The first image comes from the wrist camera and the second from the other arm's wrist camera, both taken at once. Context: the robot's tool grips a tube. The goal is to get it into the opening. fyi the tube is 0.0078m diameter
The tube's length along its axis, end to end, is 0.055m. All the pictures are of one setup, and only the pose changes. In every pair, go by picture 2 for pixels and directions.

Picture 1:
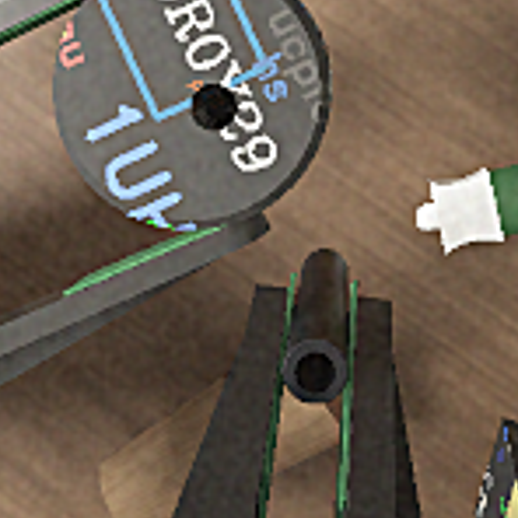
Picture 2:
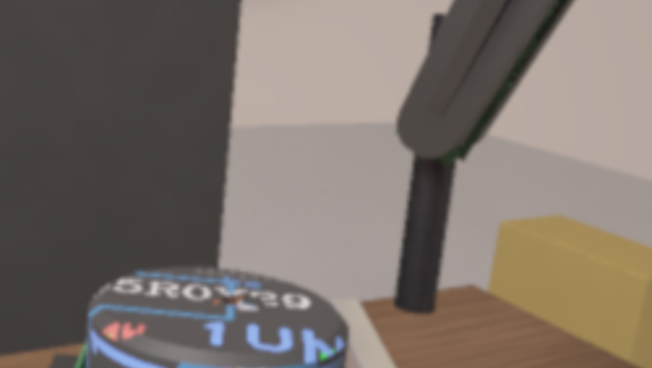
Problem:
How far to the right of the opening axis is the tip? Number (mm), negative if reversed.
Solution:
+32
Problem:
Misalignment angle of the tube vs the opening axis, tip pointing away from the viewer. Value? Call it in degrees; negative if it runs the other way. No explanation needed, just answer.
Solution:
0
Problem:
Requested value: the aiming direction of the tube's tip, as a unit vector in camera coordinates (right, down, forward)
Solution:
[-0.08, 0.98, 0.20]
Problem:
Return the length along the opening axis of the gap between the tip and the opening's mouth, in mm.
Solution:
0 mm

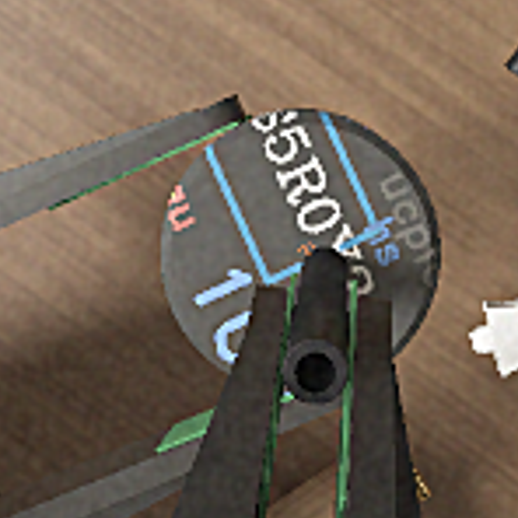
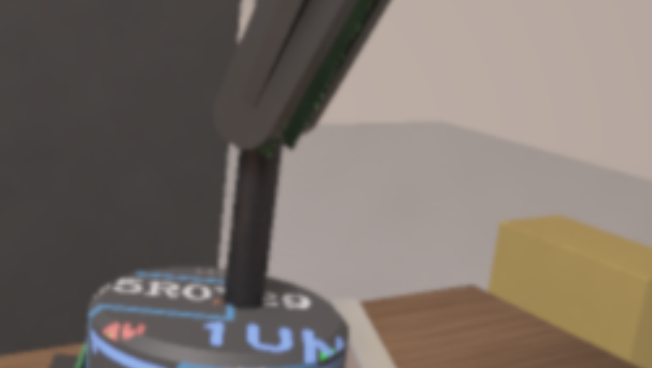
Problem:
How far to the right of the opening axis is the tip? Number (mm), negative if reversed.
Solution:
0
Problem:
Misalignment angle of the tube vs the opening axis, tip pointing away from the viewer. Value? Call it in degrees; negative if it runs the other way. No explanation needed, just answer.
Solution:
+3
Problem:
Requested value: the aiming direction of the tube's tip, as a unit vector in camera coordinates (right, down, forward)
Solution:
[-0.09, 0.96, 0.25]
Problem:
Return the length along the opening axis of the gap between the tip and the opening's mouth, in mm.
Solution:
1 mm

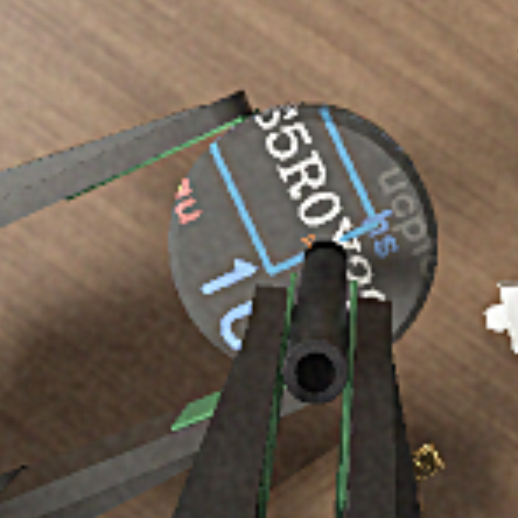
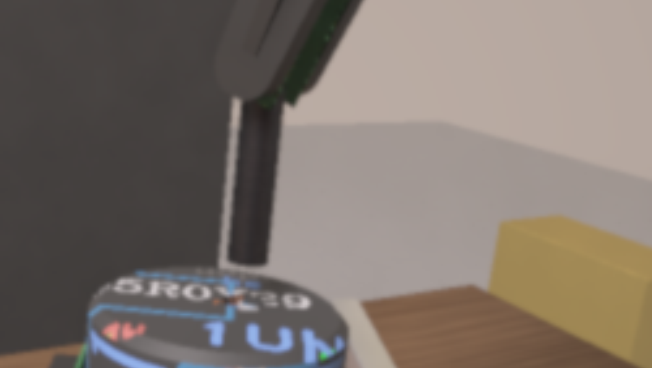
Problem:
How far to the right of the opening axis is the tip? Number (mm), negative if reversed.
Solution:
0
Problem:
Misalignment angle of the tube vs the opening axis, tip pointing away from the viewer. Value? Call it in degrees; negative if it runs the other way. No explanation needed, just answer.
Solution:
0
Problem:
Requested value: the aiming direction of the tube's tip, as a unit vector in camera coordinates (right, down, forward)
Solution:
[-0.08, 0.98, 0.20]
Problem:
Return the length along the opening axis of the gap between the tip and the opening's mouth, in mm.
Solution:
8 mm

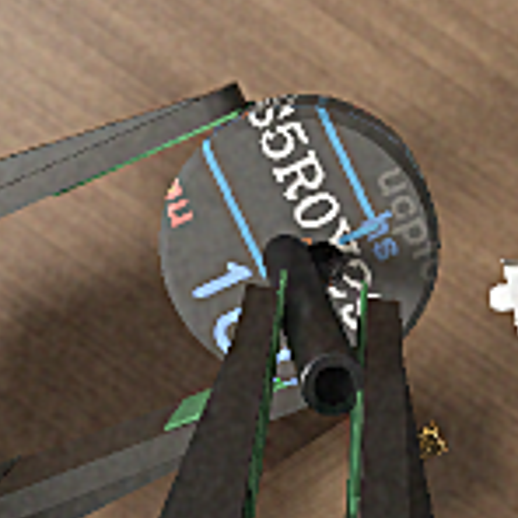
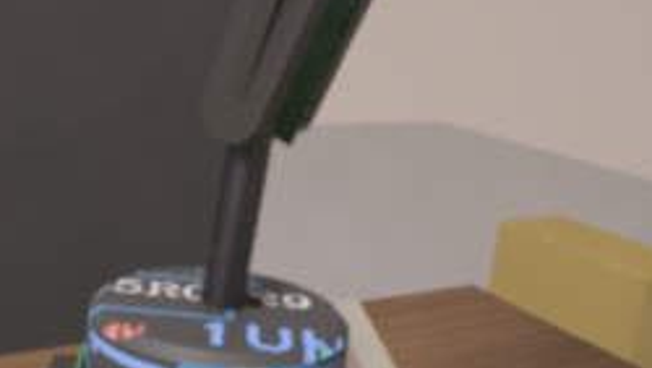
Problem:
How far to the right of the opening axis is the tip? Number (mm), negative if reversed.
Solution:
-4
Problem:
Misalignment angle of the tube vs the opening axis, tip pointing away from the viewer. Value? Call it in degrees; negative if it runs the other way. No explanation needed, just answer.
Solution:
-8
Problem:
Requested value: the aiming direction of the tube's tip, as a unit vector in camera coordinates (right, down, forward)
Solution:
[-0.17, 0.98, 0.06]
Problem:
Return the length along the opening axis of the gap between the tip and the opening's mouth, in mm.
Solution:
1 mm

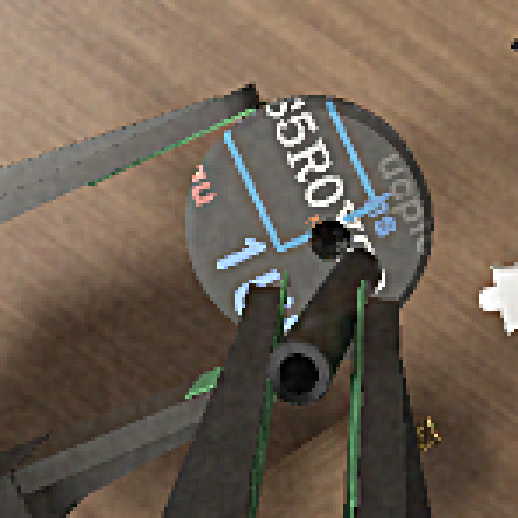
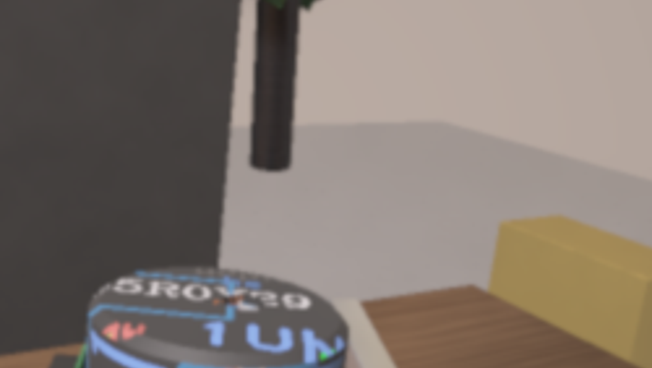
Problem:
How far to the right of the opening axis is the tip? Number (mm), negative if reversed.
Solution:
+3
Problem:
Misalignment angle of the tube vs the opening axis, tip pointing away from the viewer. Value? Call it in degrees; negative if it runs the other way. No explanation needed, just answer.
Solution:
+8
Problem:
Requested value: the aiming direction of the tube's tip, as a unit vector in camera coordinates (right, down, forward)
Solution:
[-0.02, 0.95, 0.32]
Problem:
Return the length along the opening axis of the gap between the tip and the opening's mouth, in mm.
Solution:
25 mm

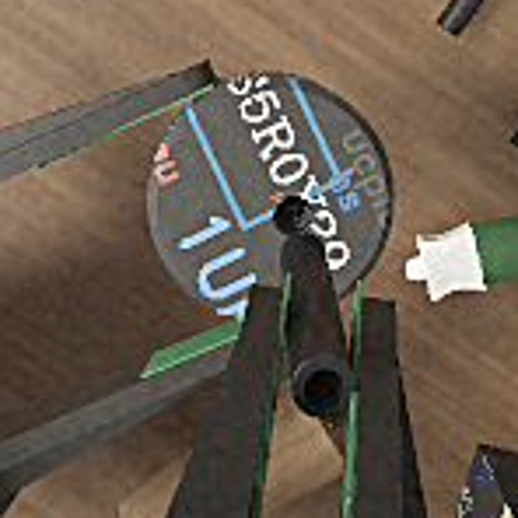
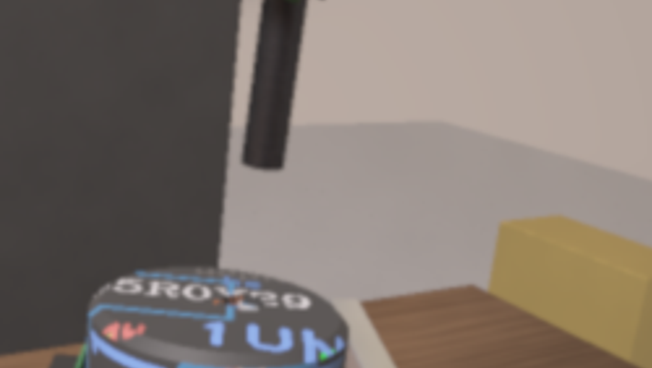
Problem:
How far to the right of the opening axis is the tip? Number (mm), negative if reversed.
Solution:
+1
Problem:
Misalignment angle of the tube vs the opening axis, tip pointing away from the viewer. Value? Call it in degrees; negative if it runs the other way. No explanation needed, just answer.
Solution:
+4
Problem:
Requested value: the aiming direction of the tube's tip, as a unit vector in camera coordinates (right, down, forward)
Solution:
[-0.11, 0.96, 0.26]
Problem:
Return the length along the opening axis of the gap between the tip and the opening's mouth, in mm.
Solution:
26 mm
